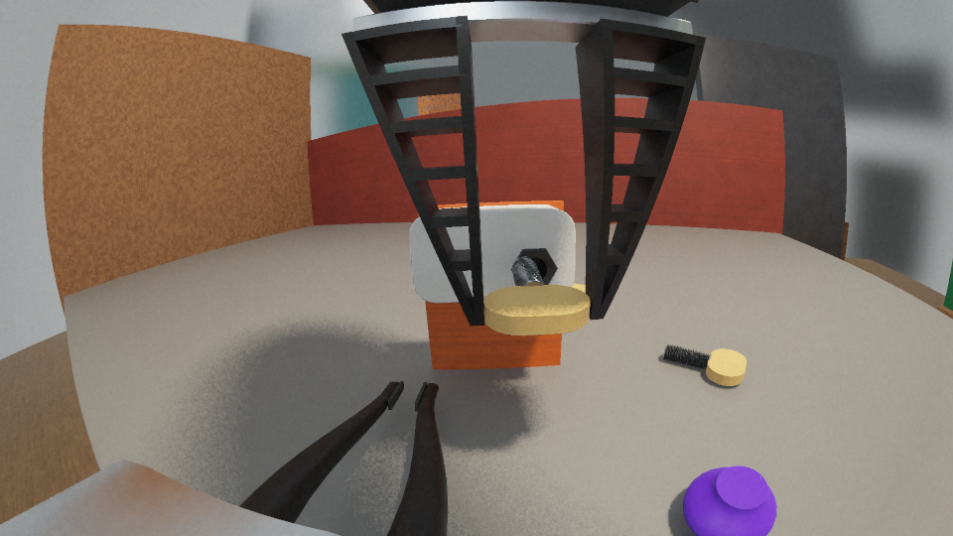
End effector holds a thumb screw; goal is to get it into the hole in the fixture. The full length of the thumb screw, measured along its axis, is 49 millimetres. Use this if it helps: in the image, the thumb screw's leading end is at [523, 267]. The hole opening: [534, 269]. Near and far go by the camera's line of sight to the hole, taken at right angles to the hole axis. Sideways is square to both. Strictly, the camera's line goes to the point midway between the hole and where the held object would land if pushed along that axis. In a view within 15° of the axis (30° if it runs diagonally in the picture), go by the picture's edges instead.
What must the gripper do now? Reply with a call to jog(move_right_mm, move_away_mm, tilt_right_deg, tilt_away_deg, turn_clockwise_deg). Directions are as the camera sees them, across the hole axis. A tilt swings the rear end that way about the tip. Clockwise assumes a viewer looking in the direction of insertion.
jog(3.7, 2.9, 1, -4, 0)
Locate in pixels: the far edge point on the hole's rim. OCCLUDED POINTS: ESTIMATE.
[539, 280]
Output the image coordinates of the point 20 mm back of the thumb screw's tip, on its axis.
[529, 286]
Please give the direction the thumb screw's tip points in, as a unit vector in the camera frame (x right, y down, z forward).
[0.02, -0.32, 0.95]
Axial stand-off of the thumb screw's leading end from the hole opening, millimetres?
1 mm
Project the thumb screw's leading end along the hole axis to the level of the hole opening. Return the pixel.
[523, 267]
